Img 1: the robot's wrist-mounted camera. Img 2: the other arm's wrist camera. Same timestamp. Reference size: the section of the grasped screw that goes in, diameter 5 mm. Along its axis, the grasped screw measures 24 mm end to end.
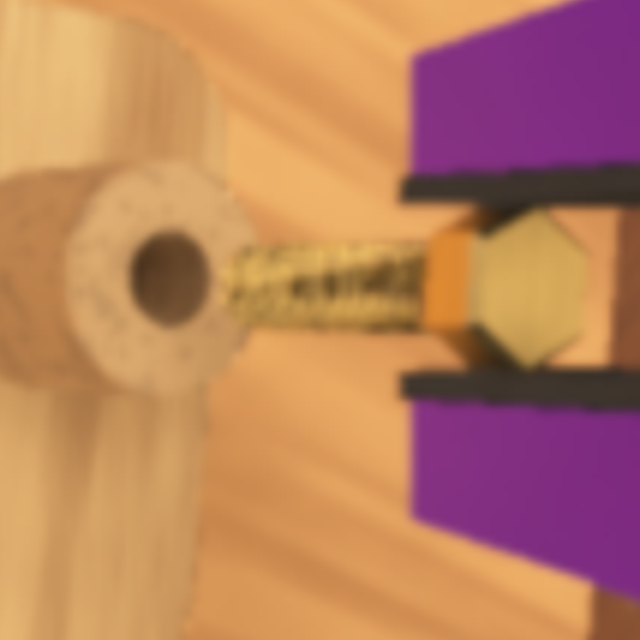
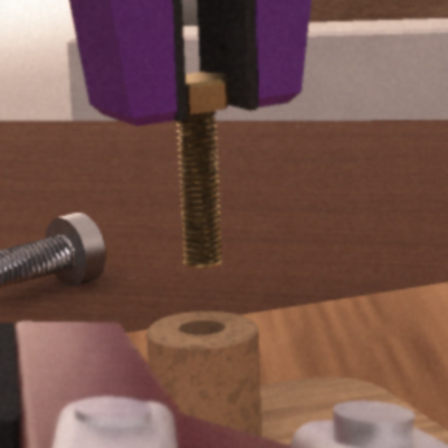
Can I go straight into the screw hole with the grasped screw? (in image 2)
Yes. It's lined up and straight, so push it straight in.
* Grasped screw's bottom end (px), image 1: (254, 287)
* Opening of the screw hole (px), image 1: (170, 278)
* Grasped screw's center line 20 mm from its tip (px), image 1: (485, 287)
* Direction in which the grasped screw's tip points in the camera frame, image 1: [-0.62, 0.00, 0.78]
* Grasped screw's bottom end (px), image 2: (202, 263)
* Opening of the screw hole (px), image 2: (202, 327)
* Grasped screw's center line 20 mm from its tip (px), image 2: (196, 107)
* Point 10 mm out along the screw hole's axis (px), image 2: (198, 252)
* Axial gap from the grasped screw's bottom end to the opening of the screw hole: 8 mm
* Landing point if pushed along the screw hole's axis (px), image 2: (205, 326)
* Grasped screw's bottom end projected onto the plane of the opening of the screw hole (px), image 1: (171, 287)
